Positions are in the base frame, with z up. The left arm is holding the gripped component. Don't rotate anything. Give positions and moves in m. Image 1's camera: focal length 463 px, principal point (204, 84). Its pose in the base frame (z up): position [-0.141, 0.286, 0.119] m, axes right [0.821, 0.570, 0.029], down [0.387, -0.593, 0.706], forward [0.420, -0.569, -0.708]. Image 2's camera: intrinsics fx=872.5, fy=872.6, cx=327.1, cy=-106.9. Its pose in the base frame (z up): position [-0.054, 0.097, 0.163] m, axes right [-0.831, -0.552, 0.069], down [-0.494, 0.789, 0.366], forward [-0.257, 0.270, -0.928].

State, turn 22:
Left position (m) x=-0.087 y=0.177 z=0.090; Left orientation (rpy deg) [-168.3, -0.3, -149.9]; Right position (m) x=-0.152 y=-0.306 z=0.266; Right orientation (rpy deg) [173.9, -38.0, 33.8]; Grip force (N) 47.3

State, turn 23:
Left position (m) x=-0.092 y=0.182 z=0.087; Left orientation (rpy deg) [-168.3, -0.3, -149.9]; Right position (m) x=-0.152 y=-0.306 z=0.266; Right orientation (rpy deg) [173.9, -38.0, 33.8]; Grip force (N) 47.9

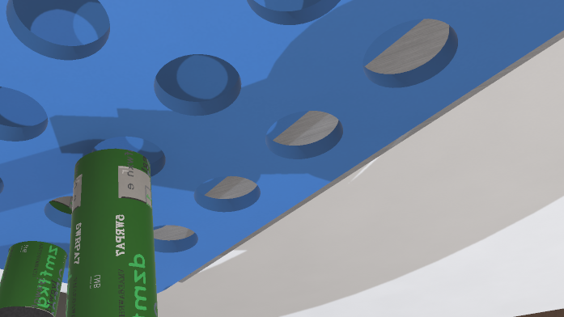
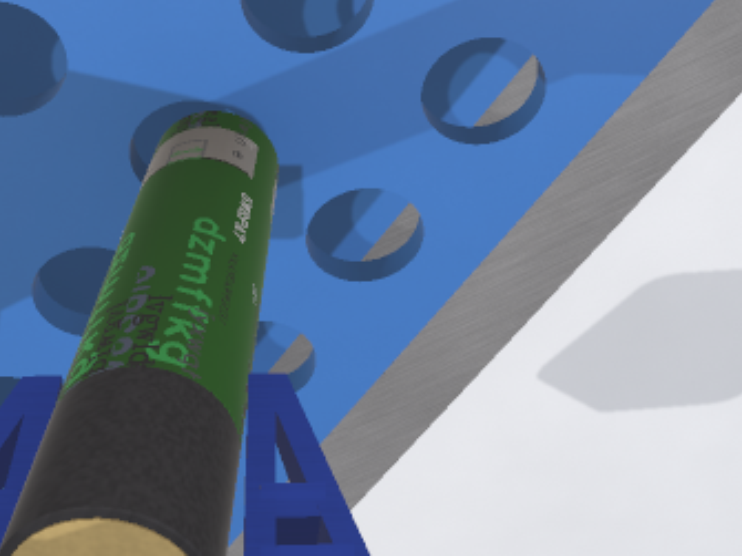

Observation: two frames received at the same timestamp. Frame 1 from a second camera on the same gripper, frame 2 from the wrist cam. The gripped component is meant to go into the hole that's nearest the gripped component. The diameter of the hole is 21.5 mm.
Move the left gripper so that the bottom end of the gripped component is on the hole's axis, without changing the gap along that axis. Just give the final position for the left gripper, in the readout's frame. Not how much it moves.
x=-0.088 y=0.184 z=0.087
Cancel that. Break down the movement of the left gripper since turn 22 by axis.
x=-0.005 y=0.005 z=-0.003
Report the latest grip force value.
47.9 N
